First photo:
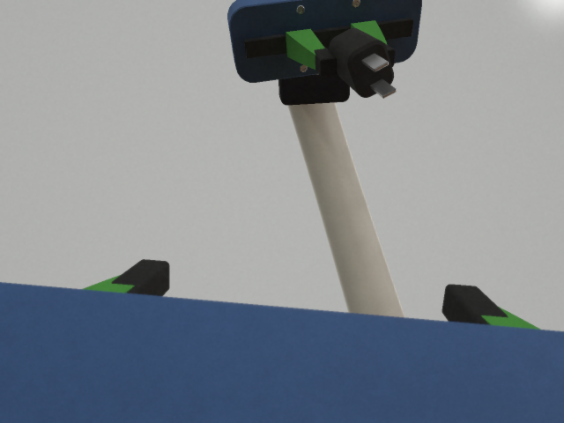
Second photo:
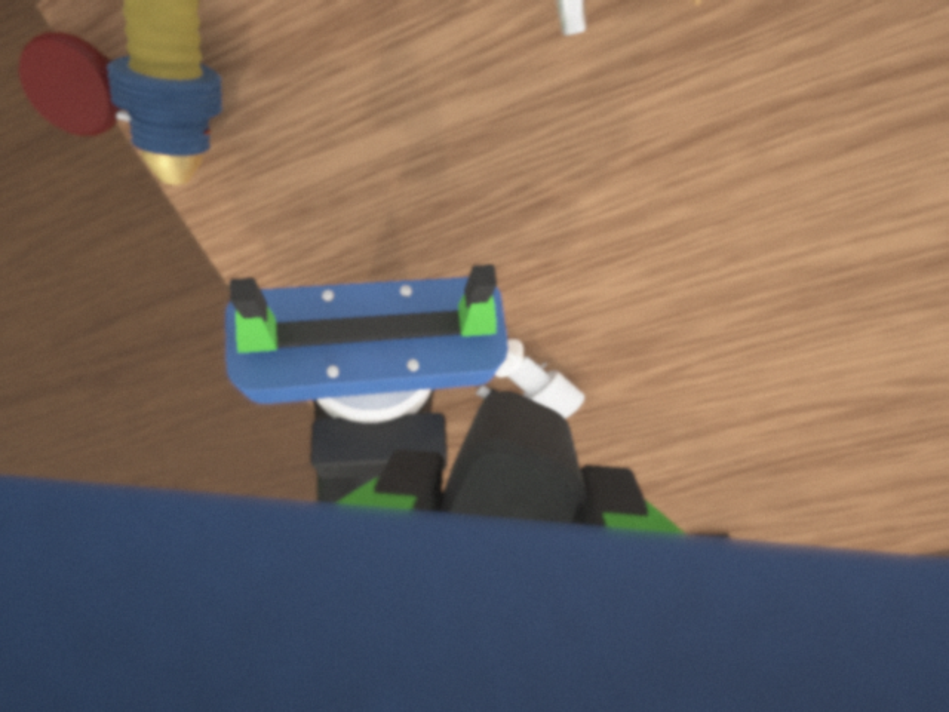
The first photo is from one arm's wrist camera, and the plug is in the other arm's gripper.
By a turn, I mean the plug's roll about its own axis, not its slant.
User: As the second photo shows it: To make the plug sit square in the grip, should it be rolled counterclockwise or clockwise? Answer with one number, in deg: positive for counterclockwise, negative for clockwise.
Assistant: 21
